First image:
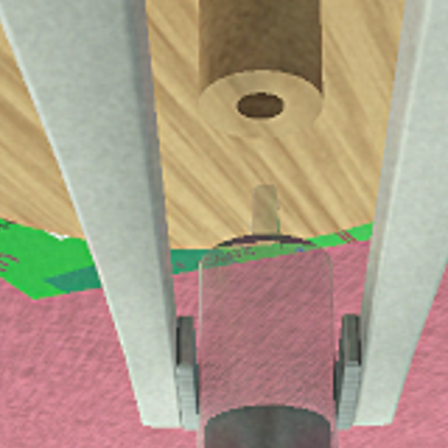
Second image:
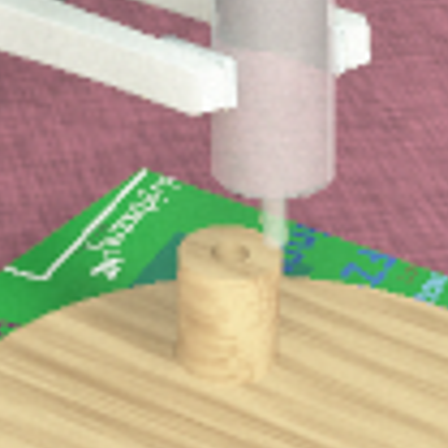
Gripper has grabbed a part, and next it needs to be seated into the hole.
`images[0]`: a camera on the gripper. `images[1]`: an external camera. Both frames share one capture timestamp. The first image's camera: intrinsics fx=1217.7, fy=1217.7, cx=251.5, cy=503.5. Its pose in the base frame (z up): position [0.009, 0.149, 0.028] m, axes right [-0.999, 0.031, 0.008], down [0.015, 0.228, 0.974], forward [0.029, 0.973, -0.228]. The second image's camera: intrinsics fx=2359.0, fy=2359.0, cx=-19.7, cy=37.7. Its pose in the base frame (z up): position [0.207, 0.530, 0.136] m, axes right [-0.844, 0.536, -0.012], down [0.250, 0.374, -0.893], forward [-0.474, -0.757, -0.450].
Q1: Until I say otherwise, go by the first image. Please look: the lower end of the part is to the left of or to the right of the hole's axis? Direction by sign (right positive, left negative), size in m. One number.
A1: 0.000
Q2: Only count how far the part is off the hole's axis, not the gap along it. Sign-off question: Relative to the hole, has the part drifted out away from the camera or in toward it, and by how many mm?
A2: Out away from the camera, 10 mm
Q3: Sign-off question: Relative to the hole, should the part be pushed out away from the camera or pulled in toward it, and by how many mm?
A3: In toward the camera, 10 mm
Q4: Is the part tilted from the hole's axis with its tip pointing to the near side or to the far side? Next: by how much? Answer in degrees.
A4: 5.0° to the far side
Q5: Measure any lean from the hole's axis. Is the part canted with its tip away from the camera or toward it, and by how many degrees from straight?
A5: Tip away from the camera, 5.0°
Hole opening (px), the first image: (260, 106)
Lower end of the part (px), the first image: (264, 191)
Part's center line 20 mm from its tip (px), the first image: (266, 326)
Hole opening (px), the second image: (230, 252)
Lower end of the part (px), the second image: (274, 243)
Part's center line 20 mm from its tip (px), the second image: (272, 121)
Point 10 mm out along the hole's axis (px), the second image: (232, 196)
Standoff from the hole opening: 0.007 m
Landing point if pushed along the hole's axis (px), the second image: (272, 281)
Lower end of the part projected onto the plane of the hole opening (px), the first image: (264, 146)
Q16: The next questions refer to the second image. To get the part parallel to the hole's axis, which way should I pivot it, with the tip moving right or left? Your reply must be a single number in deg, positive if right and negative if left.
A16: -3.1
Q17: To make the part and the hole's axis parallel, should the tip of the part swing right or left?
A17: Left
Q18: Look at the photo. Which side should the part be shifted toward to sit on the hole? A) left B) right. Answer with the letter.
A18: A
